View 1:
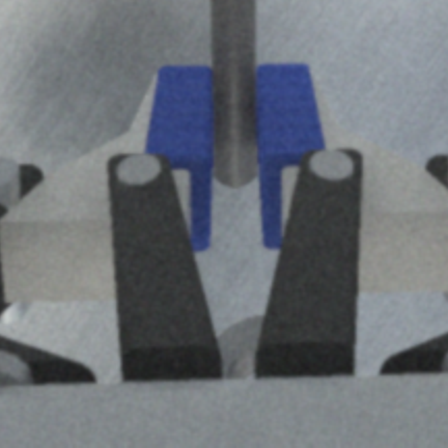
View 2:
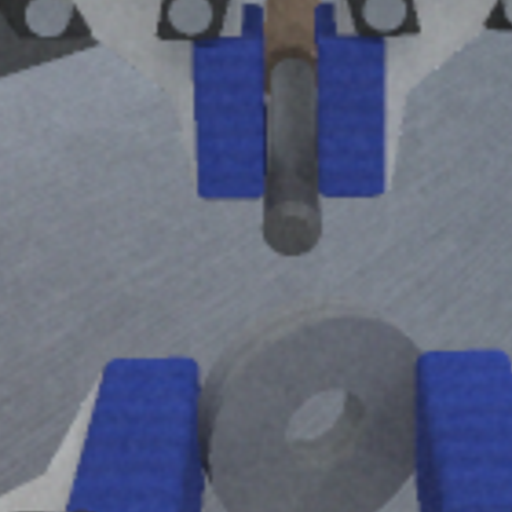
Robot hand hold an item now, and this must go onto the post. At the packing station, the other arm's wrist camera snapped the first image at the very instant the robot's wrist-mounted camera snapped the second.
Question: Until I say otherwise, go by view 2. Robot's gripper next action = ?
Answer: Tilt the item's back end 21 degrees left, pivoting on its leading end. Shift the item 1 mm left and 1 mm away from the camera. Then guide it straight on.
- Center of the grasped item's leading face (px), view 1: (247,371)
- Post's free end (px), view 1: (235,178)
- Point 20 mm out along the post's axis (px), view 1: (237,297)
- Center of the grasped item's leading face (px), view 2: (306,402)
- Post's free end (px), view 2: (291,233)
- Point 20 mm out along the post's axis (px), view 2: (291,333)
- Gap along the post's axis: 32 mm
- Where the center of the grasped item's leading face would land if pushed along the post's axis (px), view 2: (304,225)
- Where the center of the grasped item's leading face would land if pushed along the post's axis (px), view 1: (244,182)
